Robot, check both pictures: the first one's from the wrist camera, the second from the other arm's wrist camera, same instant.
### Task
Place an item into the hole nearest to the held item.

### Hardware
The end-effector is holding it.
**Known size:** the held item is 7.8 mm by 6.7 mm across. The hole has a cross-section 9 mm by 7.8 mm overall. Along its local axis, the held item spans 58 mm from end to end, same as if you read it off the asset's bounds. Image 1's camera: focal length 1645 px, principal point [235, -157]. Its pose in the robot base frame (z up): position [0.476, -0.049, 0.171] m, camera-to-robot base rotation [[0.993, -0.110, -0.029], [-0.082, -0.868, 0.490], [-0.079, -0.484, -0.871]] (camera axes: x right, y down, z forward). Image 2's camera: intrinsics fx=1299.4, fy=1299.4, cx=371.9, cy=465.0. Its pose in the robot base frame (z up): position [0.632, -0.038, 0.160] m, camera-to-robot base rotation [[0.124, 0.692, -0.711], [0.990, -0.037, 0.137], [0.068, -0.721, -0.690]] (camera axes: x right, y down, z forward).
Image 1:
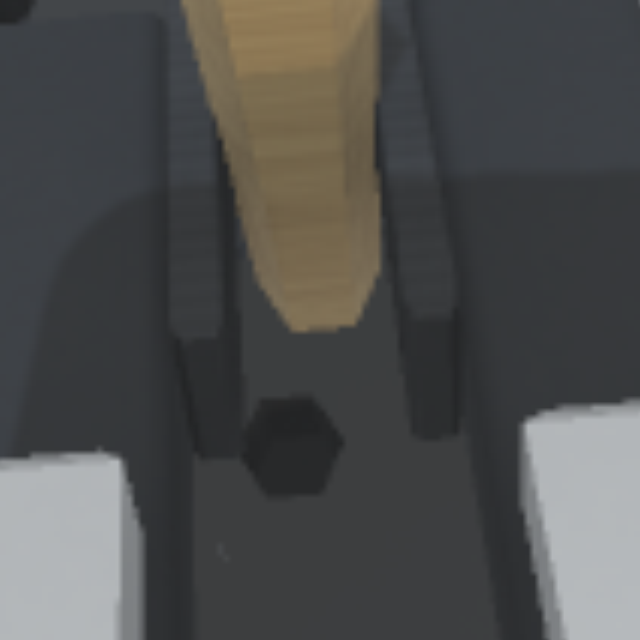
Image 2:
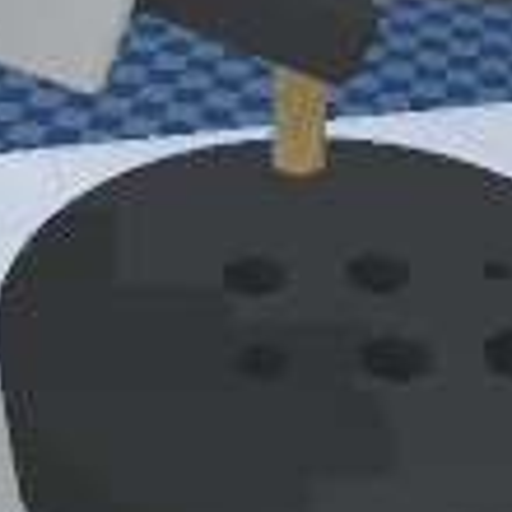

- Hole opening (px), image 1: [290, 446]
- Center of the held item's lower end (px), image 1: [318, 276]
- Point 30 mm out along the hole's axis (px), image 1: [268, 372]
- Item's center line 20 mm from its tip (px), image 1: [305, 179]
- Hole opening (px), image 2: [264, 361]
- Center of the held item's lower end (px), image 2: [297, 161]
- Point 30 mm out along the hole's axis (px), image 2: [266, 199]
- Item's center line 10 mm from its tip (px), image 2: [299, 94]
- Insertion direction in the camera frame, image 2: [-0.07, 0.72, 0.69]
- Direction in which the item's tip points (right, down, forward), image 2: [-0.07, 0.72, 0.69]
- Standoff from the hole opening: 38.6 mm
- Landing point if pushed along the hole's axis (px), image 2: [290, 377]
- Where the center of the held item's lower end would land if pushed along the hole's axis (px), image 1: [334, 393]
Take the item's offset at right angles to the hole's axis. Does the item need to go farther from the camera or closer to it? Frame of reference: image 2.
Farther from the camera, by 3.8 mm.
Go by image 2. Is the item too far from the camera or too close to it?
Too close to the camera, by 3.8 mm.
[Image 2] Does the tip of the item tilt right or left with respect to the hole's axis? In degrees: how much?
0°
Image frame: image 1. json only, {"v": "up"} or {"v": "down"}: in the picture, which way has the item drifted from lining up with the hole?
{"v": "up"}
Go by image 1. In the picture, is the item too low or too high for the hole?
It's too high in the picture.
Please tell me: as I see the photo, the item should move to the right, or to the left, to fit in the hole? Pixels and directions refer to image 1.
To the left
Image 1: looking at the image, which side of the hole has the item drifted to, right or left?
right
